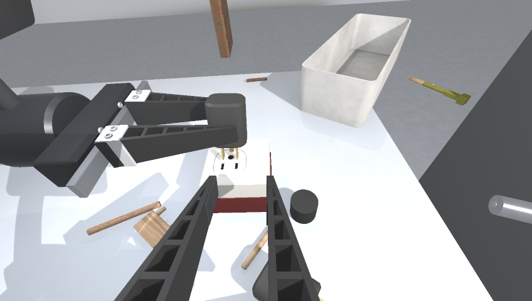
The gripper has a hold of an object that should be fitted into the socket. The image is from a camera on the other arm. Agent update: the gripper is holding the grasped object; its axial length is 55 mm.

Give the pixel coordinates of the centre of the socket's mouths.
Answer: (230, 161)
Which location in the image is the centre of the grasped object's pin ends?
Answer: (231, 154)
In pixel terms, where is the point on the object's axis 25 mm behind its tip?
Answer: (228, 131)
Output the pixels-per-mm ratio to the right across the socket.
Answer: 1.1
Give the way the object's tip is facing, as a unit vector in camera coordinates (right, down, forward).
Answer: [-0.01, 0.82, 0.57]
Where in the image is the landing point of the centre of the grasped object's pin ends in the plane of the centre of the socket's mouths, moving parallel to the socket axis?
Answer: (231, 156)
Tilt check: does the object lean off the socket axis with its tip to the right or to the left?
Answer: Left
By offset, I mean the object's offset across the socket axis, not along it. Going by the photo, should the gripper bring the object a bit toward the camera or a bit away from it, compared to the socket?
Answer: A bit toward the camera, 6.5 mm.
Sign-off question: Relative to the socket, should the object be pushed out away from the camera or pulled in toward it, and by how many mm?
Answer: In toward the camera, 6.5 mm
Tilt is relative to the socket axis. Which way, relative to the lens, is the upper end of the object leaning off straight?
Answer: Away from the lens
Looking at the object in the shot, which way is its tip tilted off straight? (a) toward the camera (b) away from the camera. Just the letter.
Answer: a
